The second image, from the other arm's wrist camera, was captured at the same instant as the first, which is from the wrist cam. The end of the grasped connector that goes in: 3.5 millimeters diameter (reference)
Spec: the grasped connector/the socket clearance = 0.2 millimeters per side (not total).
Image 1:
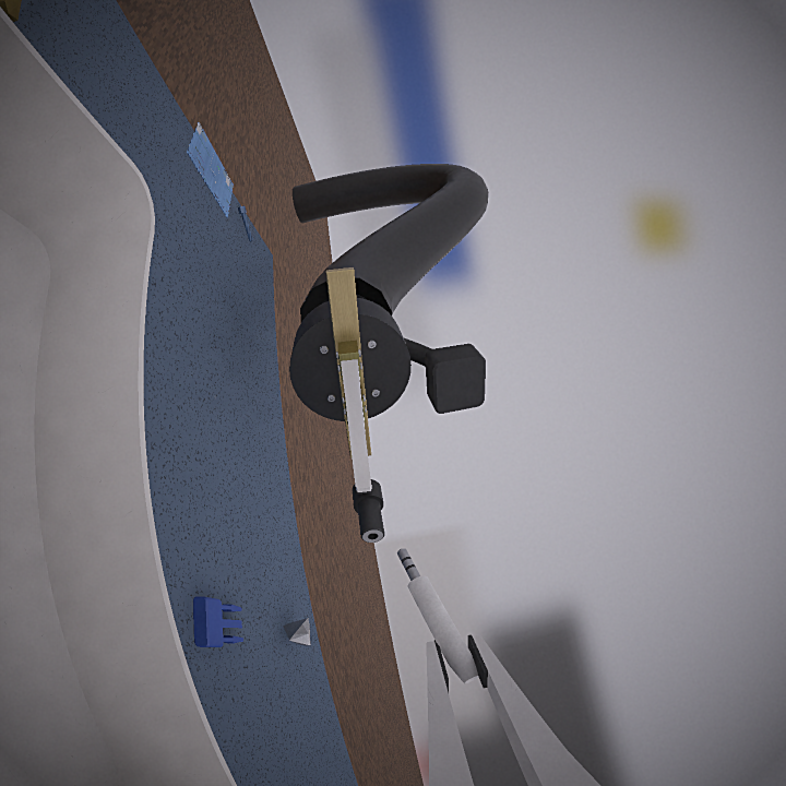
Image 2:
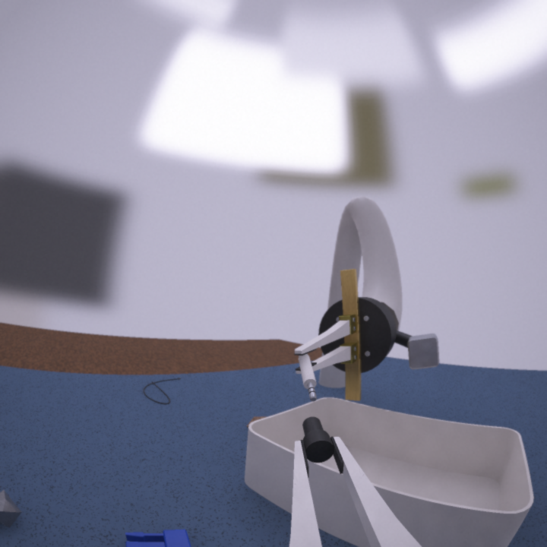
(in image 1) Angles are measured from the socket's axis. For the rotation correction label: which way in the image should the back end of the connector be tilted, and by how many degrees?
Left, 13°
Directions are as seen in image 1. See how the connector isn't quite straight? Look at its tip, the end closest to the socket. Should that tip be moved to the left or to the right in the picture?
Right
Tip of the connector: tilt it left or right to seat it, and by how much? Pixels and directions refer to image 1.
Right by 13°
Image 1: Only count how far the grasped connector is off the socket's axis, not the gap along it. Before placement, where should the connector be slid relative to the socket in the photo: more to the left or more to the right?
It should be slid more to the left.
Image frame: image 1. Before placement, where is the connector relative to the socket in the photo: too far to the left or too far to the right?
It's too far to the right.
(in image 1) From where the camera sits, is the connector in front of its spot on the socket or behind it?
in front
